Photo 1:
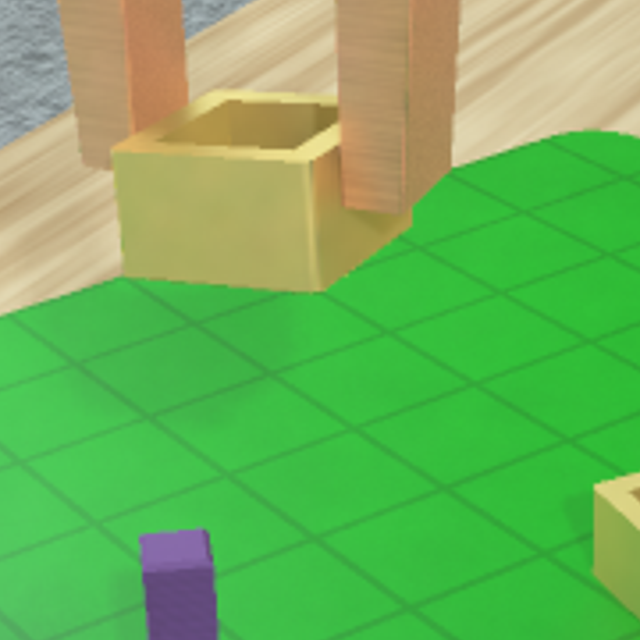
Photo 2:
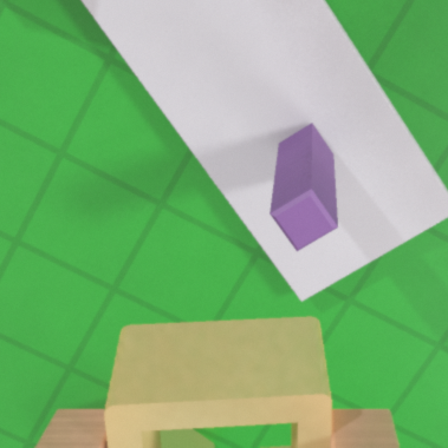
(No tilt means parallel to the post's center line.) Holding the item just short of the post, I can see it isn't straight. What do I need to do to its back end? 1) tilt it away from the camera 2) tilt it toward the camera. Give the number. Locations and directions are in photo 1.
2

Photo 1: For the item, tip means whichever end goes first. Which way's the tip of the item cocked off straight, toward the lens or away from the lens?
Toward

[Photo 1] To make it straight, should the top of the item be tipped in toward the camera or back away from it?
It should be tipped 7 degrees in toward the camera.

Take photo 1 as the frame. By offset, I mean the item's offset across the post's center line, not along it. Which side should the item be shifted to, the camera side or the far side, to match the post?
The camera side, 3.1 mm.

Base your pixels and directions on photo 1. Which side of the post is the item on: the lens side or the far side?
the far side

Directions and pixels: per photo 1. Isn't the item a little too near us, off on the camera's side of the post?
No

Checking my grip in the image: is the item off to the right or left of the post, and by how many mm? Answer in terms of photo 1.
Right, 13.9 mm

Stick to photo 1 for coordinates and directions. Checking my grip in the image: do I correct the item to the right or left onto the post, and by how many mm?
Left, 13.9 mm

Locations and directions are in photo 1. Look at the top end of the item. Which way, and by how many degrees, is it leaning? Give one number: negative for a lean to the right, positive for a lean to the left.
+2°

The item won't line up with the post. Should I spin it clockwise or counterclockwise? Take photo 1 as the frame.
Spin it 33° counterclockwise.

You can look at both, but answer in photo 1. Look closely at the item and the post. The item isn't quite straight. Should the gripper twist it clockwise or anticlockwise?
anticlockwise
